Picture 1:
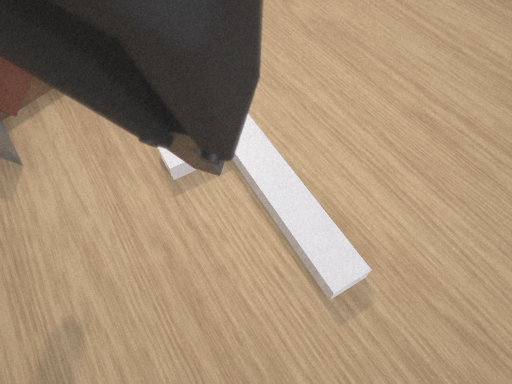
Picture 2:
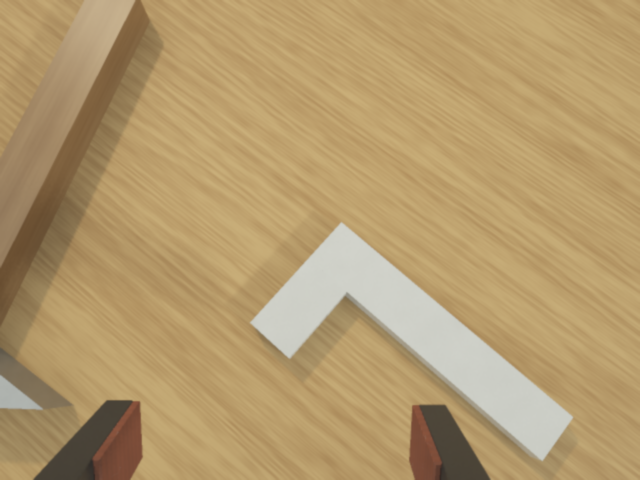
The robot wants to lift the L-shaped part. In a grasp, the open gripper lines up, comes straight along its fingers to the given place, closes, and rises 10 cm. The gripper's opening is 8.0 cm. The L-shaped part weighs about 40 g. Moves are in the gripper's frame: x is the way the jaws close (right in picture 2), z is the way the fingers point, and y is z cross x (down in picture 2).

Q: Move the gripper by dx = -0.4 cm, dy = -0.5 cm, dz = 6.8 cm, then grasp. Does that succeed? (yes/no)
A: no
